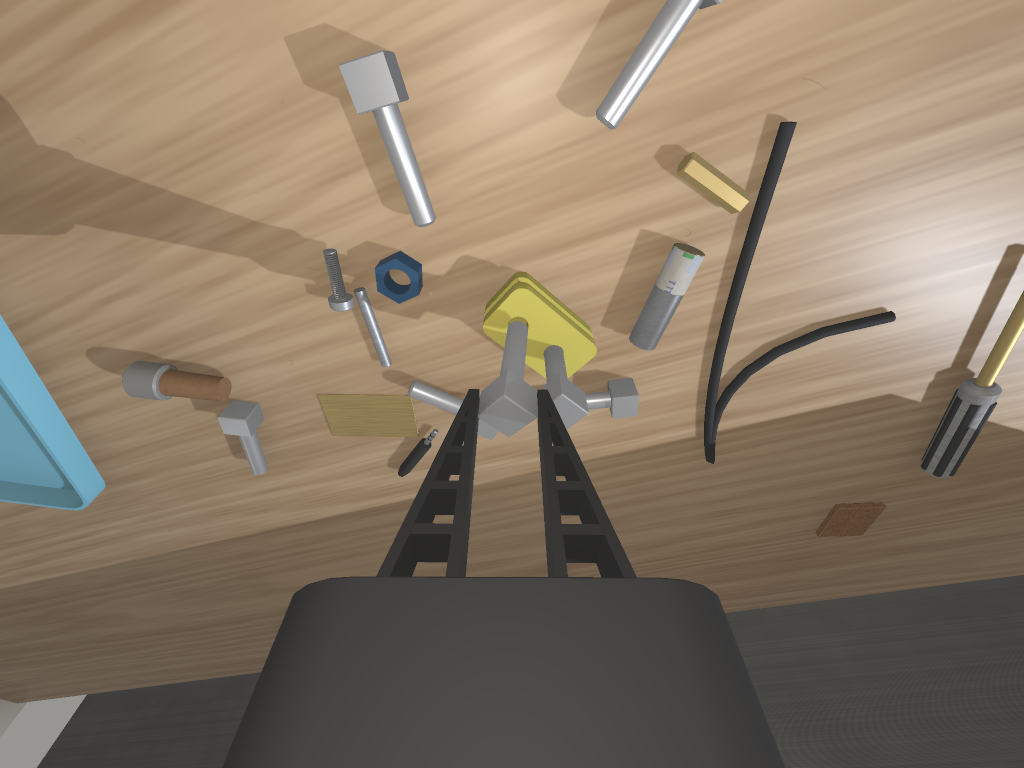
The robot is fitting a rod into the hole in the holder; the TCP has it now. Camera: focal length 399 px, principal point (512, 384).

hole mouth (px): (518, 326)
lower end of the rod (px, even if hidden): (518, 328)
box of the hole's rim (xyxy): [507, 316, 528, 335]
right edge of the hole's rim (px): (528, 325)
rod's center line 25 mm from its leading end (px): (513, 362)
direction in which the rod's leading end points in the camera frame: [0.08, -0.67, 0.74]
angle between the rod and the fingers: 6.3°
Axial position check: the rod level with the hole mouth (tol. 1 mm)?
no
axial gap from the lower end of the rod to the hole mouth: 4.2 mm
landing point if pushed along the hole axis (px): (517, 323)
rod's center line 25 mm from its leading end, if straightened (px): (518, 359)
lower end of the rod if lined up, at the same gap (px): (518, 330)
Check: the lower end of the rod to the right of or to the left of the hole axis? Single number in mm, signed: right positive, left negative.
-0.1
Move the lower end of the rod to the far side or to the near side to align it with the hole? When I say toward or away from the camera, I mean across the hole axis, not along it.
far side
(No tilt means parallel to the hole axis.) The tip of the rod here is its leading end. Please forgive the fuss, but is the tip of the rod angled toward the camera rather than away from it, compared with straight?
Yes
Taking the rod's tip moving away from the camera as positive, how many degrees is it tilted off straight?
-3.9°
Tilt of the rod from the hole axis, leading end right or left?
right
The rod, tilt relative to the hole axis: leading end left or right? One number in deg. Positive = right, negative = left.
4.5
